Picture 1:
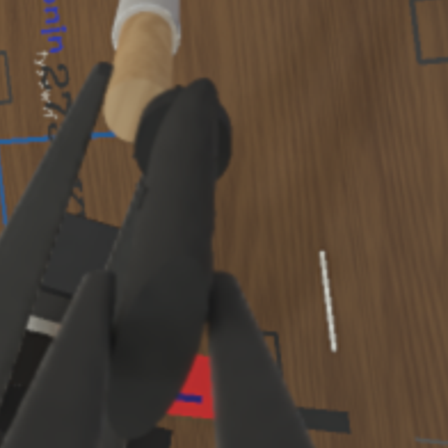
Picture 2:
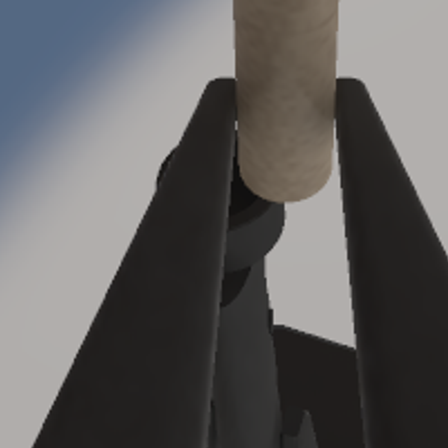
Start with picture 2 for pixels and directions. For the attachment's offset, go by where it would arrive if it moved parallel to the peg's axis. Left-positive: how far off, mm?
10.4 mm
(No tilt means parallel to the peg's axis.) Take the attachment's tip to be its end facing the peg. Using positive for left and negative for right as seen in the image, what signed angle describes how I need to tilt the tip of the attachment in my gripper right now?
-3°
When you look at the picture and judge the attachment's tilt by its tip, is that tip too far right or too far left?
The tip is too far left.
